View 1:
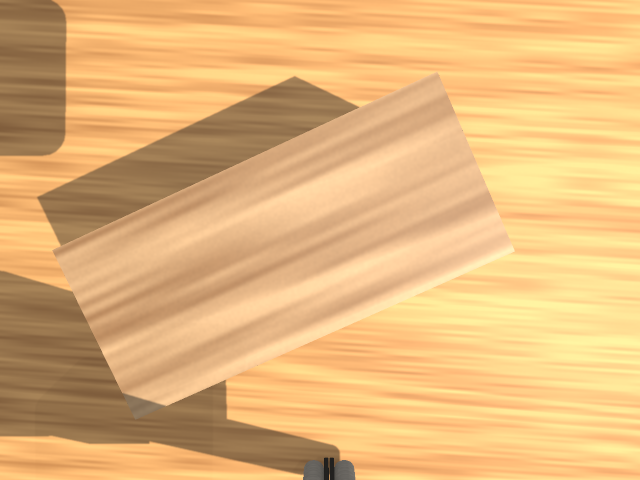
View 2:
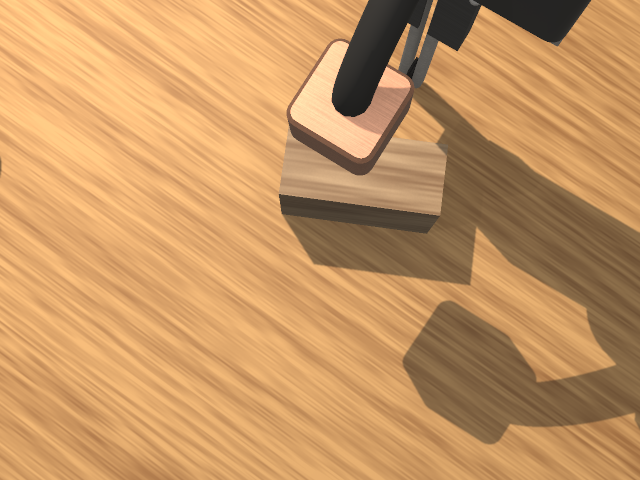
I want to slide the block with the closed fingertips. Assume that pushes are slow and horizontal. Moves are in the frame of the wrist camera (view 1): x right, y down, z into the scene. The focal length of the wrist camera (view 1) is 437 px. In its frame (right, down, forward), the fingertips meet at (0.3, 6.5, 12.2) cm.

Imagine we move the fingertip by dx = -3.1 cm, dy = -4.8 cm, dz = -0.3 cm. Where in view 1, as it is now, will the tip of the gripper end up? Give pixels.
(217, 300)

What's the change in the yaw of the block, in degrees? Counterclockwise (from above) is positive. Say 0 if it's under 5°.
-20
